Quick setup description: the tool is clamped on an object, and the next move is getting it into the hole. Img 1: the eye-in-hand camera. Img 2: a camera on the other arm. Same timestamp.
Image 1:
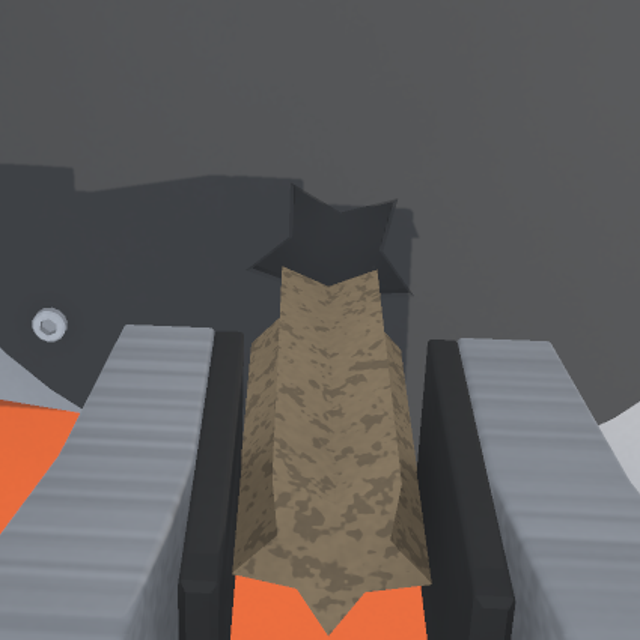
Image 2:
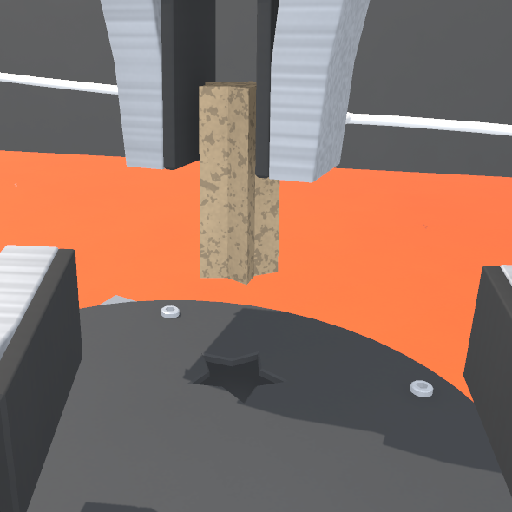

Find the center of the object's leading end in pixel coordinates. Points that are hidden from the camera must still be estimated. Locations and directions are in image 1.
(326, 325)
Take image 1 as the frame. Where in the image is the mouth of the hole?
(333, 258)
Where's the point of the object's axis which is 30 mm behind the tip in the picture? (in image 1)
(331, 505)
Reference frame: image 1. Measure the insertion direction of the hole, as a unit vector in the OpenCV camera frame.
[0.14, -0.34, 0.93]
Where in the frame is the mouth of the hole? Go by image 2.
(236, 373)
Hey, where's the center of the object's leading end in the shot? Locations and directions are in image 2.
(236, 270)
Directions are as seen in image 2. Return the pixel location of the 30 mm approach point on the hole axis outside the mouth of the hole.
(244, 235)
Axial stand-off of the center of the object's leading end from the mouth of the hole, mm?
23 mm
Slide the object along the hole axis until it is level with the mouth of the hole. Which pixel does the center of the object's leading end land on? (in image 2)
(230, 378)
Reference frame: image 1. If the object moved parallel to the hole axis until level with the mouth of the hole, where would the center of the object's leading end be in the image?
(337, 240)
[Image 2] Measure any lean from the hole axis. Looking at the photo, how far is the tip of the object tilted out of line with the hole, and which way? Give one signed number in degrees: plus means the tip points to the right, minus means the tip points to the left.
3°
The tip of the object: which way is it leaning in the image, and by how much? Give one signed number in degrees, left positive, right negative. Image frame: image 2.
-3°
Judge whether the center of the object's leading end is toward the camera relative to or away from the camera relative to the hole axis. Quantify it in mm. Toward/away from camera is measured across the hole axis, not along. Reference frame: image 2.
toward, 2 mm
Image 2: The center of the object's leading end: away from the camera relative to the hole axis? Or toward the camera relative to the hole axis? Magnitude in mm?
toward, 2 mm
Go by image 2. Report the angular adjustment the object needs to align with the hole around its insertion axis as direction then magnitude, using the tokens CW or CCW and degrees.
CW 6
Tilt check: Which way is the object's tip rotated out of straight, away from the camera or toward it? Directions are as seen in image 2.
The tip is rotated 4° toward the camera.
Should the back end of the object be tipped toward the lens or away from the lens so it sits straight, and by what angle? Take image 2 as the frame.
Toward the lens, 4°
